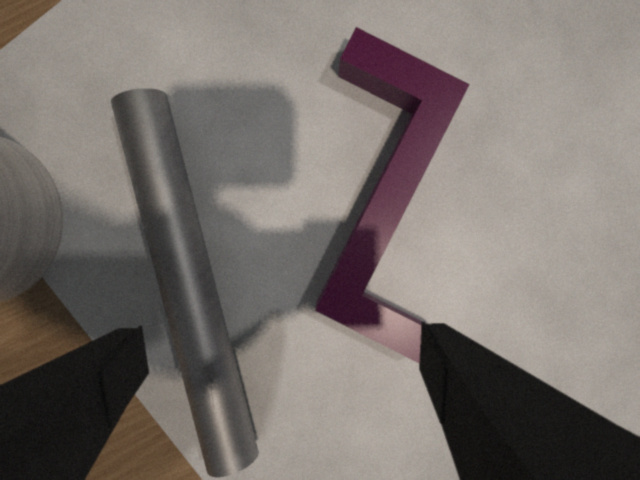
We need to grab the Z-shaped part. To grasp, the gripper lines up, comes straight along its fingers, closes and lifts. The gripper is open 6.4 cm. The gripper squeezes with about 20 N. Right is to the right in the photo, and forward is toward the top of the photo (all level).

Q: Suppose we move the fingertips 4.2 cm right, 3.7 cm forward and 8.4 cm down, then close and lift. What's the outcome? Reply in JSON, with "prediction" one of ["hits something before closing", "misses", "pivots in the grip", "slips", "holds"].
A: {"prediction": "holds"}

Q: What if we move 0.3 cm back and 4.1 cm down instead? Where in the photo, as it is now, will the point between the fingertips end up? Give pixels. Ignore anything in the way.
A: [294, 321]

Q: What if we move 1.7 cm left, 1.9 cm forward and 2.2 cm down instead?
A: [229, 258]

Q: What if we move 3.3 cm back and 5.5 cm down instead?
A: [297, 395]

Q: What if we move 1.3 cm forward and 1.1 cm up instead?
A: [277, 299]
